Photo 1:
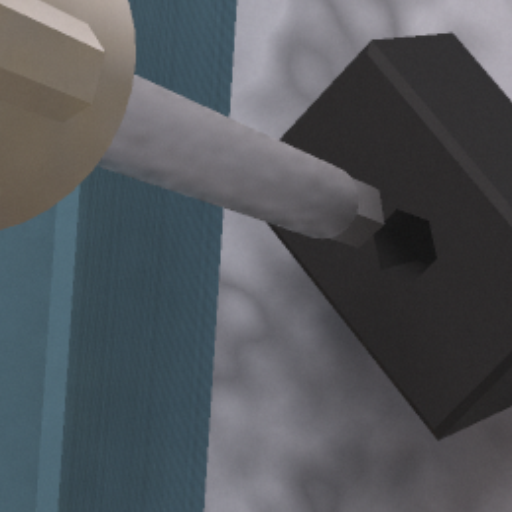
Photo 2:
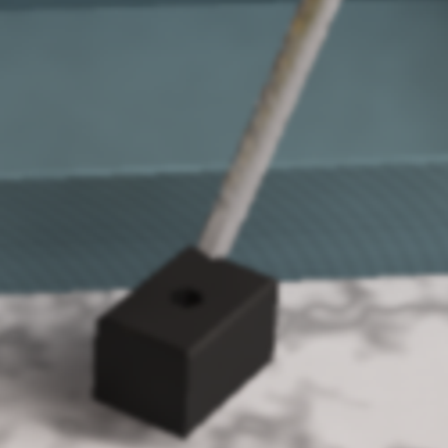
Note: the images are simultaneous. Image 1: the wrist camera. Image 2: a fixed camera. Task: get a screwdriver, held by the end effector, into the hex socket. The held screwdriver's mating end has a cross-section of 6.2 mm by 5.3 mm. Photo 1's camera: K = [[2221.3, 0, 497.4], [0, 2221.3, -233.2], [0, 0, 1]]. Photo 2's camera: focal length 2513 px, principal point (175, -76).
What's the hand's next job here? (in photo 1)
Swing the screwdriver's back end 8.6° toward the bottom of the picture and 15.8° away from the viewer, pivoting on its tip. Move the screwdriver 3.9 mm toward the bottom of the picture and 1.5 mm away from the viewer. Then slide it straight in.

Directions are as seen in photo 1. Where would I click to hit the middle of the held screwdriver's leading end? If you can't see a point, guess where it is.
(353, 213)

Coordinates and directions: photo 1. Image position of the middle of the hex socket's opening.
(404, 245)

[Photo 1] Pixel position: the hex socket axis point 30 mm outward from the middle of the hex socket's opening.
(236, 293)

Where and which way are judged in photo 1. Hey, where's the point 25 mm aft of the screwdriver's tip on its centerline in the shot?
(271, 181)

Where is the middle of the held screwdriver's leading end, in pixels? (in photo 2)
(212, 247)

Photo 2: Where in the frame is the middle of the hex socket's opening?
(186, 297)

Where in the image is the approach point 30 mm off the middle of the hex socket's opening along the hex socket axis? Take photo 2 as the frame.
(194, 156)

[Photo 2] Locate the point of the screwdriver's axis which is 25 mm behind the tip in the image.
(255, 147)

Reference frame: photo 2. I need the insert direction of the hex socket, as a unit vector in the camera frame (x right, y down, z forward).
[-0.04, 0.90, 0.43]

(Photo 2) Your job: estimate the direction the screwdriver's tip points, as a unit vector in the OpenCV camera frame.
[-0.30, 0.78, 0.55]

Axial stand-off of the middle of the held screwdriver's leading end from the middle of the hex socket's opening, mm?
10.7 mm

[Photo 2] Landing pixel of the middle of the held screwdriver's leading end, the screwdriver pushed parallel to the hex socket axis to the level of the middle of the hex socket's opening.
(209, 297)

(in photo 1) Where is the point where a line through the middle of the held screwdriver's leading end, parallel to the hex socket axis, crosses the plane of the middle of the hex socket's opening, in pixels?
(408, 200)

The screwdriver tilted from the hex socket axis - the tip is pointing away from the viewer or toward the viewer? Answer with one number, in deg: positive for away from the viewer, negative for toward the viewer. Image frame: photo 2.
9.3

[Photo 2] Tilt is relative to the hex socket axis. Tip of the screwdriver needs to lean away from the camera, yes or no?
No
